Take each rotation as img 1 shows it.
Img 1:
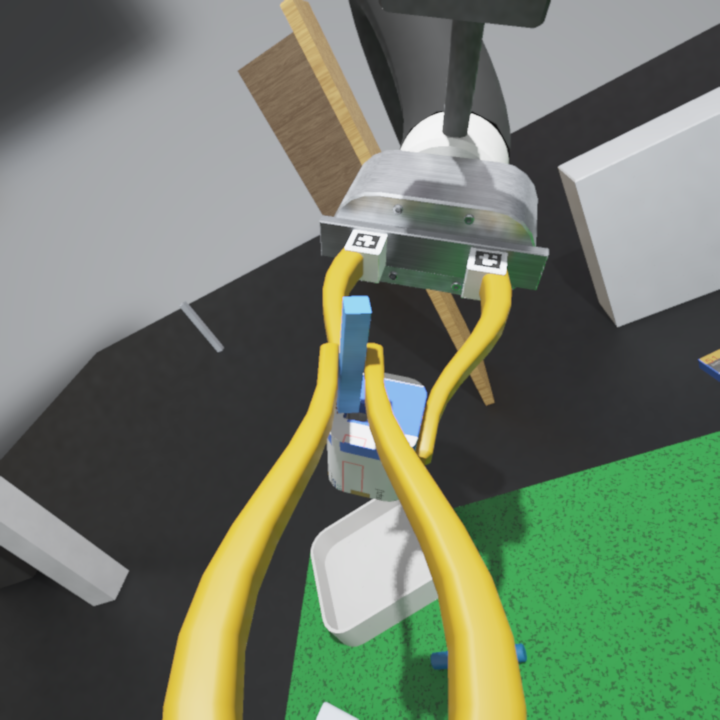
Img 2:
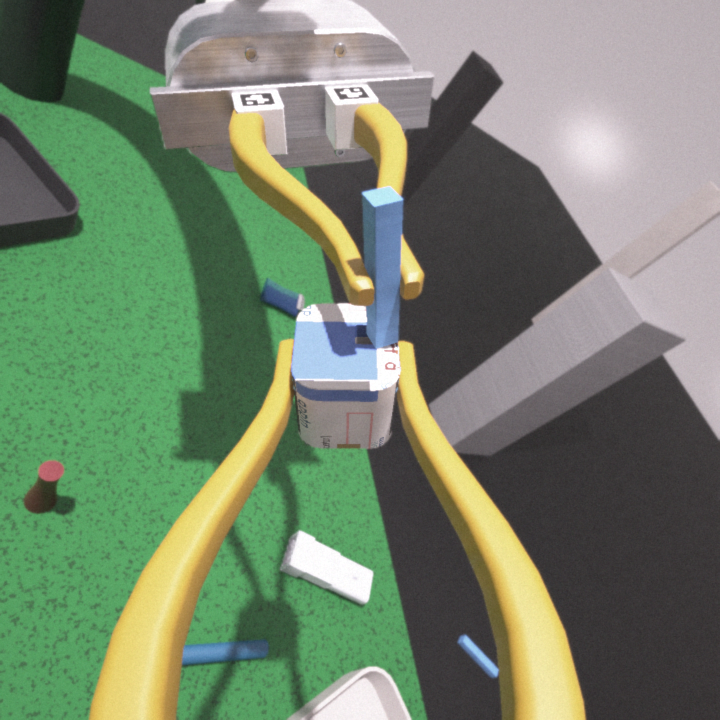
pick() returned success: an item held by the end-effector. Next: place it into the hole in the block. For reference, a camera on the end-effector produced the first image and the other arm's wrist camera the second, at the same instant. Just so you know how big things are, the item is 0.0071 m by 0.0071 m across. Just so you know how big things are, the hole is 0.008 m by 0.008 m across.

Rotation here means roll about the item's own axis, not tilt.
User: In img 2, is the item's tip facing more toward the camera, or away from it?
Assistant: away
